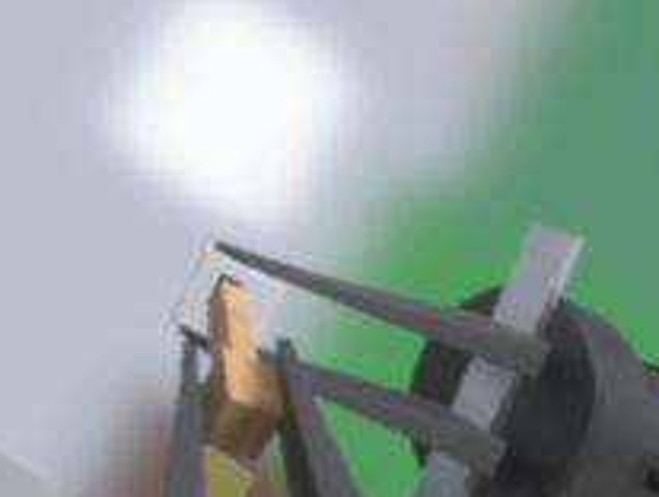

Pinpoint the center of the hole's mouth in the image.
(223, 294)
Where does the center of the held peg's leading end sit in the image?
(224, 299)
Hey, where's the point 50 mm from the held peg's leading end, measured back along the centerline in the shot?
(240, 414)
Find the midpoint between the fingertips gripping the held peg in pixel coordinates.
(236, 377)
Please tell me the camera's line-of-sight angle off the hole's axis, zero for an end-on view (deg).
3 deg
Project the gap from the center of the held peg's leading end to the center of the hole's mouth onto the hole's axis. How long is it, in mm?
Hard to tell from nearly end-on: about 9 to 32 mm. A side view would settle it.
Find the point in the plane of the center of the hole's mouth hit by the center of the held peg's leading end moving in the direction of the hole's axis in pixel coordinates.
(223, 295)
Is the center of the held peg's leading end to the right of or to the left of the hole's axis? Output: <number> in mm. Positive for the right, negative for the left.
0
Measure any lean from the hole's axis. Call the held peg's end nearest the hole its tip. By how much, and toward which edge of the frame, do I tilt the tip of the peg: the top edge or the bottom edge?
20° toward the bottom edge
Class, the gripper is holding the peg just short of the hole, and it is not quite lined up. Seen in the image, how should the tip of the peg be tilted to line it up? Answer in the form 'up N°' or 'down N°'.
down 20°
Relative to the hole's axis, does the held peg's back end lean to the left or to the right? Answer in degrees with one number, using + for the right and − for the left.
3
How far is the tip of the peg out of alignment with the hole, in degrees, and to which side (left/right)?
3 degrees, left
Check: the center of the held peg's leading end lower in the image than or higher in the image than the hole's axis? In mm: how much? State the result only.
0 mm
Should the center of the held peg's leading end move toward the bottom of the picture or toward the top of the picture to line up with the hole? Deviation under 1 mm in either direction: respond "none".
none
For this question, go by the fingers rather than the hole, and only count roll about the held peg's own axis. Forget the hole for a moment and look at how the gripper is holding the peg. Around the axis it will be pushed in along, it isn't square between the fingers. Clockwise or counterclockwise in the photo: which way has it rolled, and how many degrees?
clockwise, 29 degrees
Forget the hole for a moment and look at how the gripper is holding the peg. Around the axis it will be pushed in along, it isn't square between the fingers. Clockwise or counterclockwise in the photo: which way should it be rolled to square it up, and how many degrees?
counterclockwise, 29 degrees
